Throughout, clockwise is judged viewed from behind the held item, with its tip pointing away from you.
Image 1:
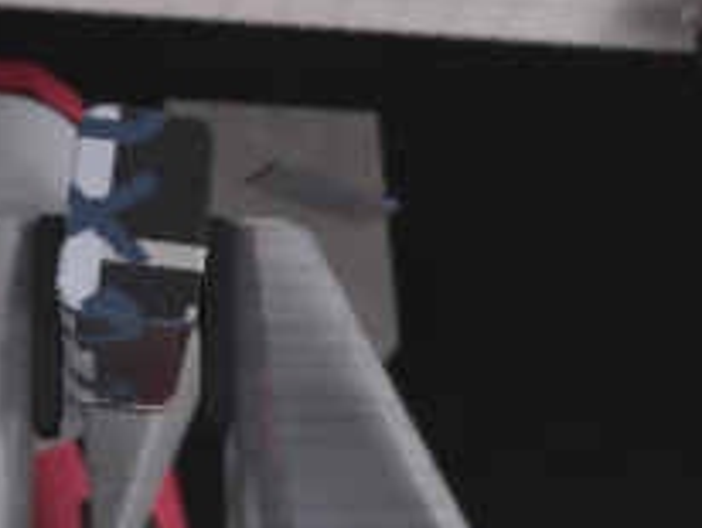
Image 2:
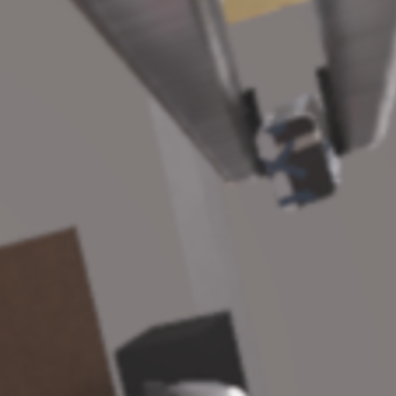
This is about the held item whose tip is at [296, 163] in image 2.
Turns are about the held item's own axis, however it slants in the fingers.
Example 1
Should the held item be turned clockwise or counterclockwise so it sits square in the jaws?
counterclockwise
